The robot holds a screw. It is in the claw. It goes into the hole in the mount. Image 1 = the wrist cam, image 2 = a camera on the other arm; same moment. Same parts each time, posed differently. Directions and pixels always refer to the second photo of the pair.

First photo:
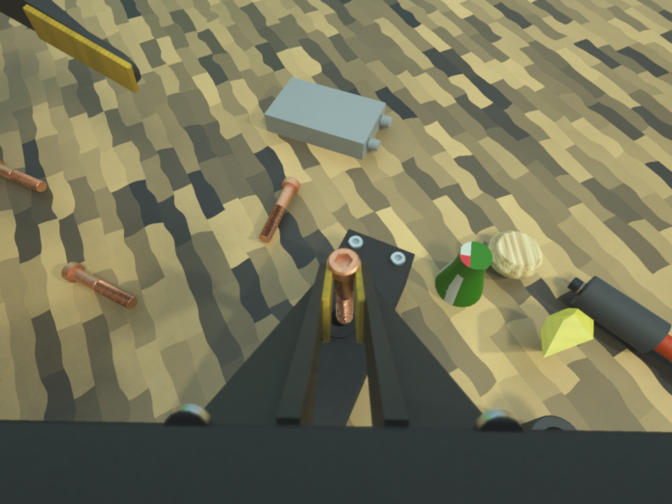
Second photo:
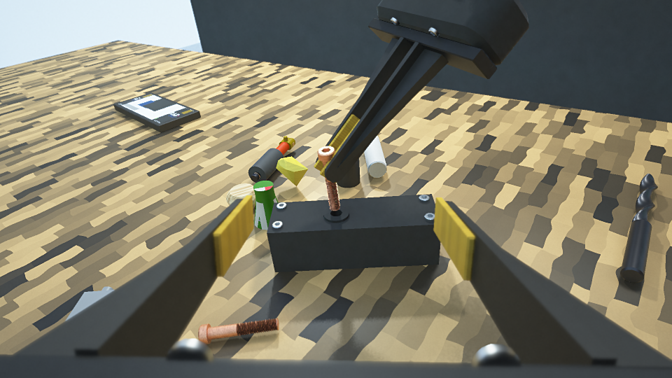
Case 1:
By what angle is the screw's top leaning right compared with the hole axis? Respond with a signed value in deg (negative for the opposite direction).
-3
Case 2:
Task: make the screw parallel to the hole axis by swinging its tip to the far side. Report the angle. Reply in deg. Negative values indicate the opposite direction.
-2
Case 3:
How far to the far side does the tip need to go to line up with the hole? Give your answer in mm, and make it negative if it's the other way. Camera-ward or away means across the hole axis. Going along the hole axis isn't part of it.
-2.0
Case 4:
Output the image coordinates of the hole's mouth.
(336, 212)
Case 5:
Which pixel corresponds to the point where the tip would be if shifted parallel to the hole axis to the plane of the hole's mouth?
(335, 210)

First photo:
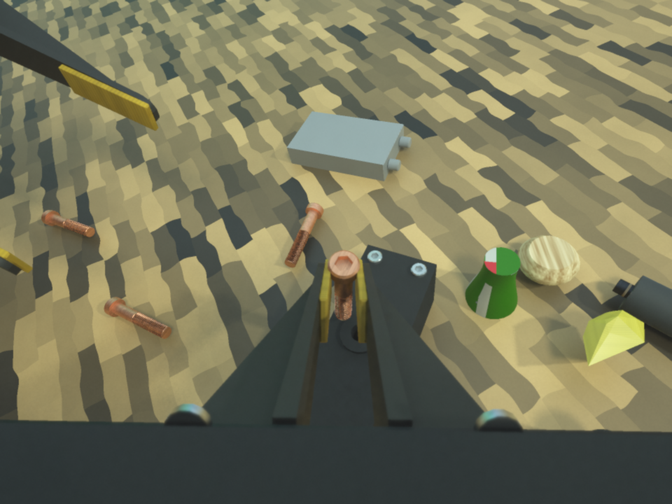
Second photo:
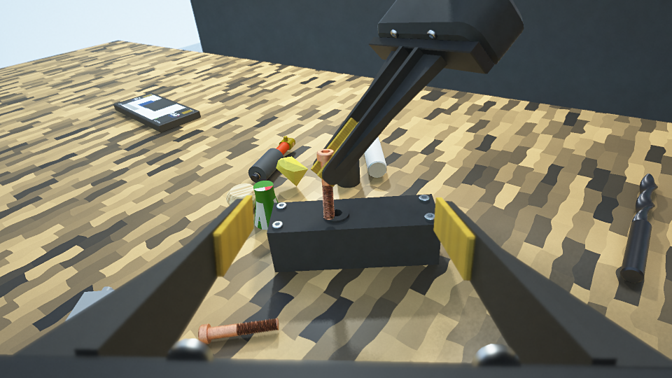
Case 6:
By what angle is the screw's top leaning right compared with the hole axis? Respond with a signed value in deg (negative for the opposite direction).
+2
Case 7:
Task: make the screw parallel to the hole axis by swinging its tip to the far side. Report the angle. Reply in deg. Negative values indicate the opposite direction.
+9
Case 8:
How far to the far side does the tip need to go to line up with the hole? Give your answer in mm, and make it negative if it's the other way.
+7.7
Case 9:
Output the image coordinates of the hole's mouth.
(336, 212)
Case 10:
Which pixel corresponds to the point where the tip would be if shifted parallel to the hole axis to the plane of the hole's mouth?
(329, 221)

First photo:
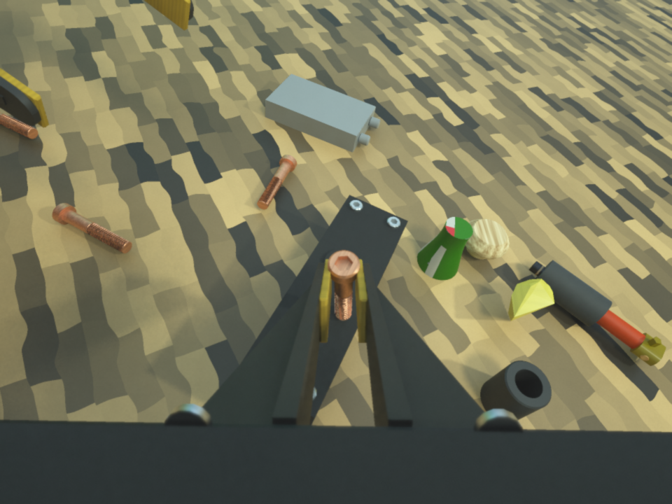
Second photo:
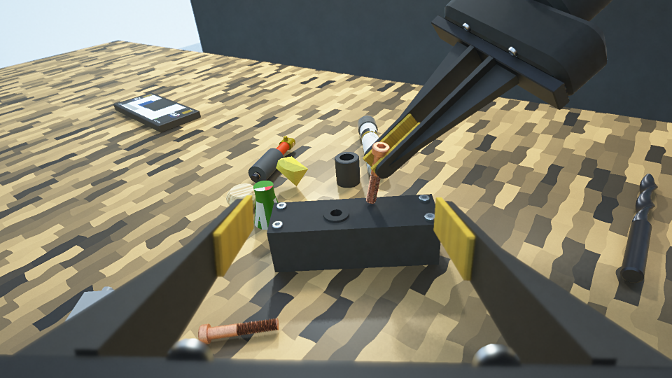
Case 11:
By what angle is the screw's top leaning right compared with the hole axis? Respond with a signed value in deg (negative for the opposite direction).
+9
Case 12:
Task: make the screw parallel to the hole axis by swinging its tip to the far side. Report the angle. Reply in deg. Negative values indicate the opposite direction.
-6
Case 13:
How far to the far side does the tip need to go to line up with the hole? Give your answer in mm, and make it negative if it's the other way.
-9.2
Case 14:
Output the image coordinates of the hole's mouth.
(336, 212)
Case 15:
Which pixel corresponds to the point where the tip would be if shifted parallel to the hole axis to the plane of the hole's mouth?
(370, 201)

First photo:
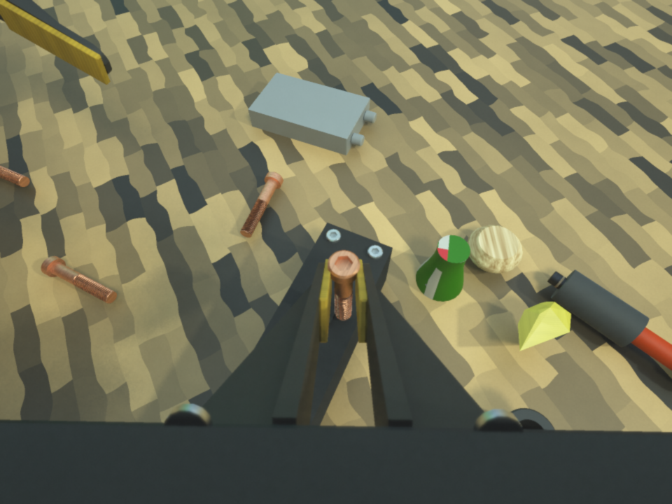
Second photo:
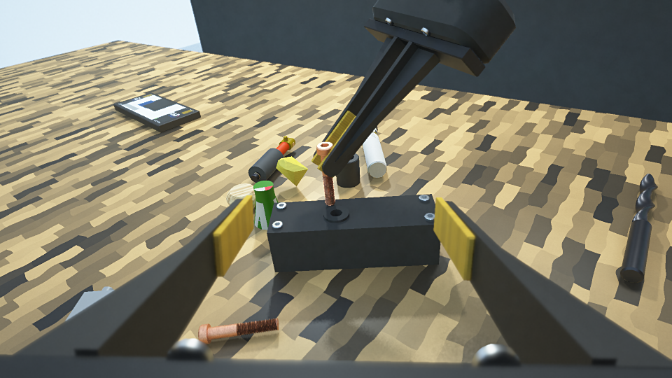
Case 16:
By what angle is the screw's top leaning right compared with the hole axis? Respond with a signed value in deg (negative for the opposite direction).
0
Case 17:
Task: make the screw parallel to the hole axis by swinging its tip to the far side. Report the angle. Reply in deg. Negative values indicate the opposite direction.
0
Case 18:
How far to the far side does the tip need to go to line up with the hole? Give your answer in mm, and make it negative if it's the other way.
-10.2
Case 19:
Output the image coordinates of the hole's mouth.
(336, 212)
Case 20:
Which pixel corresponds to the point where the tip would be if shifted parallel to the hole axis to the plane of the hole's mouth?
(330, 203)

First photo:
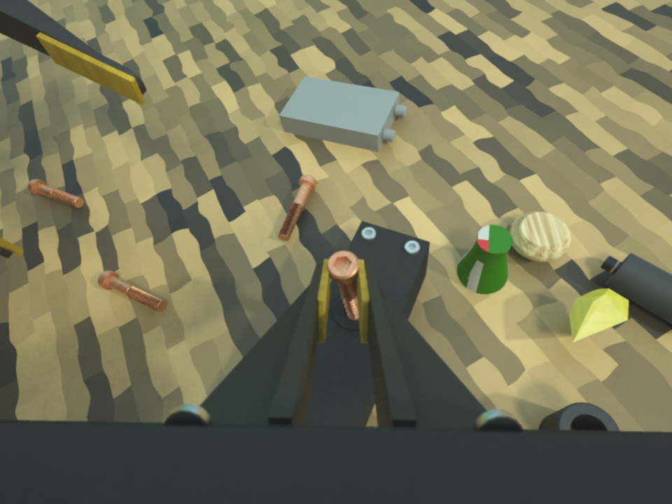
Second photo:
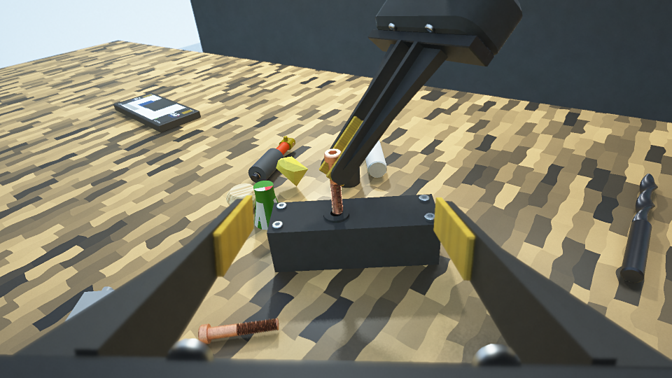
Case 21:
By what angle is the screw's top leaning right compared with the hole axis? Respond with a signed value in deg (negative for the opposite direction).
0
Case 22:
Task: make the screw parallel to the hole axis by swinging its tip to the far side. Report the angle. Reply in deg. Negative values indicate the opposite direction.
0
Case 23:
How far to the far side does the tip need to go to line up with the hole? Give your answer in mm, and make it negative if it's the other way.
-1.0
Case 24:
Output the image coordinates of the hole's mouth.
(336, 212)
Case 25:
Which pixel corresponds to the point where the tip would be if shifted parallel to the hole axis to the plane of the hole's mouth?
(337, 211)
